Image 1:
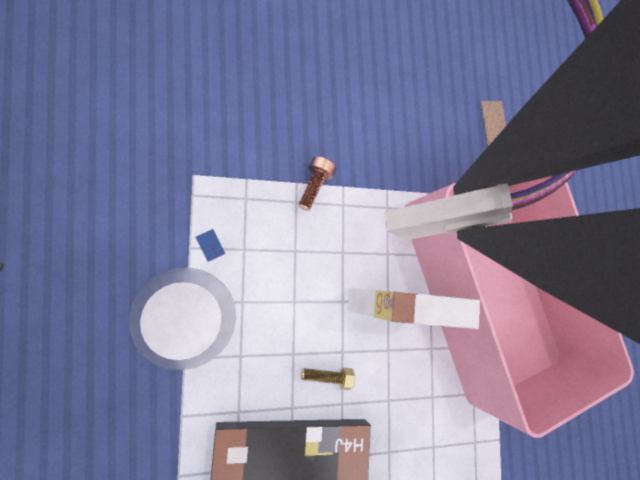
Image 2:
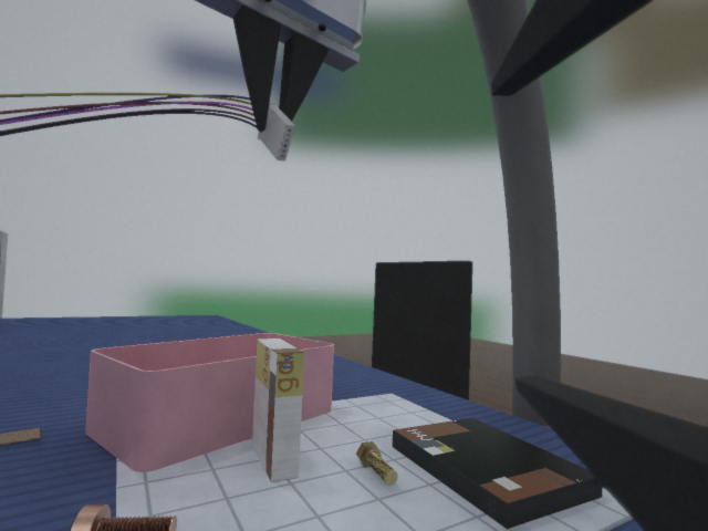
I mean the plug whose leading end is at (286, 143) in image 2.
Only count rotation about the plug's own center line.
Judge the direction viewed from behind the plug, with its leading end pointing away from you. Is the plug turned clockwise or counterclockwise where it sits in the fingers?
Clockwise

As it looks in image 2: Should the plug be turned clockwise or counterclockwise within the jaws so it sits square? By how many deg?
7° clockwise

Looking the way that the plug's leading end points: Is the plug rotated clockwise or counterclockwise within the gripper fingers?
Clockwise

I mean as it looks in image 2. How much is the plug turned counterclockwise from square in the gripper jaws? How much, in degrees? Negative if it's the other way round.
7
